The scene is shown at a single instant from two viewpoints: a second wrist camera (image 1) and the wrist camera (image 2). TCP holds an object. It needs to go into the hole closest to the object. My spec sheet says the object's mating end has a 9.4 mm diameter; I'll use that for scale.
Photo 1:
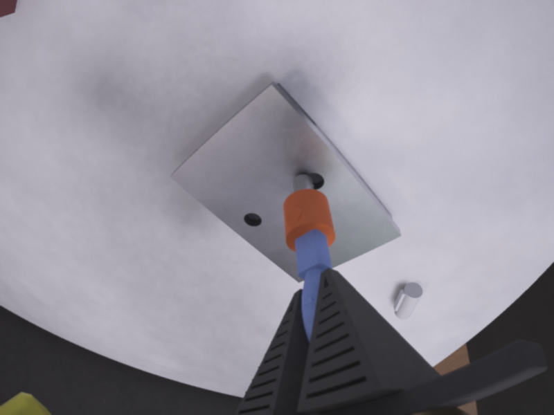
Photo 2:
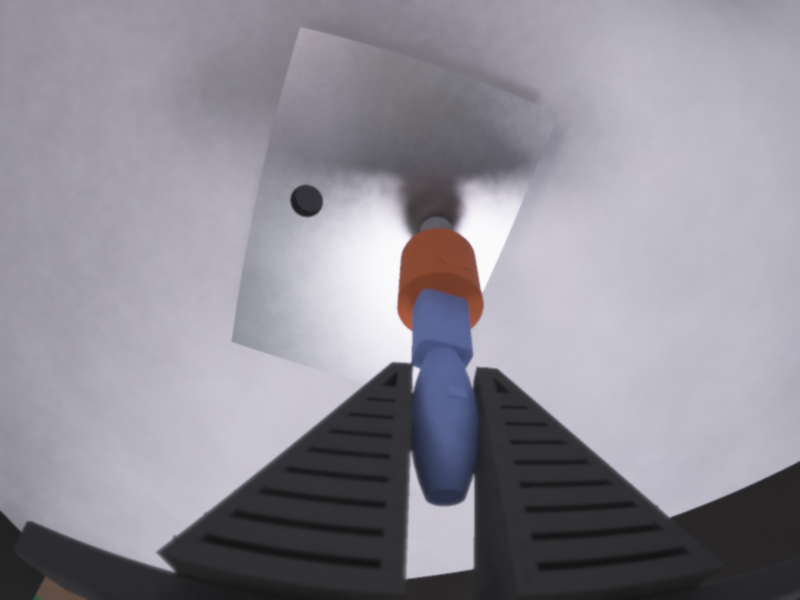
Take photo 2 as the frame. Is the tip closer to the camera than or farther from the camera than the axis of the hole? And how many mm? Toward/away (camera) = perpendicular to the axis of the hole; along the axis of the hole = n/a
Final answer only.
Closer, 5 mm
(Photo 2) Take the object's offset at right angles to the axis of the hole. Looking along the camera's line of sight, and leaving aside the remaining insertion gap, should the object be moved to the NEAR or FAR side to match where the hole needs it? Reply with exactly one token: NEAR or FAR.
FAR
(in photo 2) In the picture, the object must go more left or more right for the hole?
More right
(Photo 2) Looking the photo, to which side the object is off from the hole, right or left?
Left
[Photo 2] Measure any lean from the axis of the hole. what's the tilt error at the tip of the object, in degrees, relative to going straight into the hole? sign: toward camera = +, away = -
+11°
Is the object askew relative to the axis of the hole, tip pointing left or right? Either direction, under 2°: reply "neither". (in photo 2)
neither
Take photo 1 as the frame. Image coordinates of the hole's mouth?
(313, 181)
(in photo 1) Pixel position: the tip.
(302, 181)
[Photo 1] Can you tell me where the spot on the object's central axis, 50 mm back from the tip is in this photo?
(315, 271)
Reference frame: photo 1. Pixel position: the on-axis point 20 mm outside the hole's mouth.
(312, 208)
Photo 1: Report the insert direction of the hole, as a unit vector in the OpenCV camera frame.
[0.13, -0.64, 0.76]
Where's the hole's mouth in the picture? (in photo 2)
(443, 244)
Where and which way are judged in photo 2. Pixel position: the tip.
(436, 230)
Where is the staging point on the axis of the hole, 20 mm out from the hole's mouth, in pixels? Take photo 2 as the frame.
(446, 272)
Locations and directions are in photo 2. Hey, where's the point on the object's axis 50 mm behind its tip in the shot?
(441, 356)
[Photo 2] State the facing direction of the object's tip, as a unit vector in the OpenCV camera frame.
[0.04, -0.63, 0.78]
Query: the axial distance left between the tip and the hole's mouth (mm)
2 mm
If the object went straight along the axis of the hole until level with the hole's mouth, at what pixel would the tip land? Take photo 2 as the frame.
(436, 228)
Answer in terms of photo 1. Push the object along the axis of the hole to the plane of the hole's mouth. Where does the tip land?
(302, 179)
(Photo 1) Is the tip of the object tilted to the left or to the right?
The tip is tilted to the left.
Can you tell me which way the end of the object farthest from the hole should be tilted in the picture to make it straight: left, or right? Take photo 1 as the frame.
Left
